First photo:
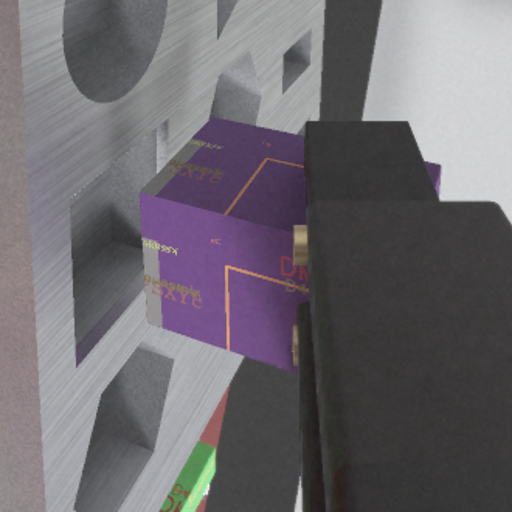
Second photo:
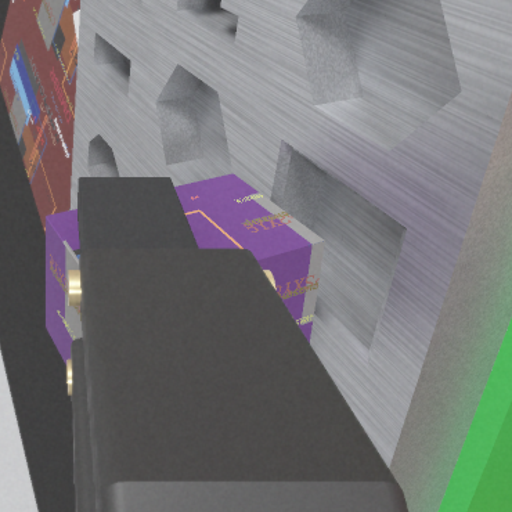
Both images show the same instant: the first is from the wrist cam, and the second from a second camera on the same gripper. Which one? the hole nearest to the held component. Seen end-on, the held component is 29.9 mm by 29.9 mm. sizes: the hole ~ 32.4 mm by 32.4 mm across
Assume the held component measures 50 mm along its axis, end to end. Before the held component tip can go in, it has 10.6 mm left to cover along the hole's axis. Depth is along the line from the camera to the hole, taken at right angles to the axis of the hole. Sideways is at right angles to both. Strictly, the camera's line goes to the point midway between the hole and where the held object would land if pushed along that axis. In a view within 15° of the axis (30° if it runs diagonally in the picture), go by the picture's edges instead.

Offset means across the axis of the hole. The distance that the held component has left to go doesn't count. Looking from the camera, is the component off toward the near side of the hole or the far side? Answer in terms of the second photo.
Far side

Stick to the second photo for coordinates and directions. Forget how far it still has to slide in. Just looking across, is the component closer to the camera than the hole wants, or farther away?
farther away

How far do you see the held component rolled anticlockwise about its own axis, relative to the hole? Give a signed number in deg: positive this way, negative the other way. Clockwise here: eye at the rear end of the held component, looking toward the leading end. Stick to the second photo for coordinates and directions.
+4

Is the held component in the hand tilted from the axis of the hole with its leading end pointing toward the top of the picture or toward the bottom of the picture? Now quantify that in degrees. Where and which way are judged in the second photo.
Up, 1 degree
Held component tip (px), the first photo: (181, 213)
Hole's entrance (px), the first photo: (126, 232)
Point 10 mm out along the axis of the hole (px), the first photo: (168, 244)
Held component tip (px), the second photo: (268, 259)
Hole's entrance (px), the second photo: (321, 245)
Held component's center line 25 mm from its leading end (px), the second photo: (177, 286)
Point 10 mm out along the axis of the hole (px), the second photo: (287, 255)
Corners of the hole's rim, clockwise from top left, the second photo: (285, 149), (396, 230), (362, 353), (265, 256)
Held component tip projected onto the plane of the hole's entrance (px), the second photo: (304, 249)
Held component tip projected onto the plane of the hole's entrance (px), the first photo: (137, 202)

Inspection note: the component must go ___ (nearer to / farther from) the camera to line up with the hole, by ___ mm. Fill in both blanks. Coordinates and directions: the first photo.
Nearer to, 1 mm

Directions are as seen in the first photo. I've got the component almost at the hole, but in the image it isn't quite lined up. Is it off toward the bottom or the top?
top
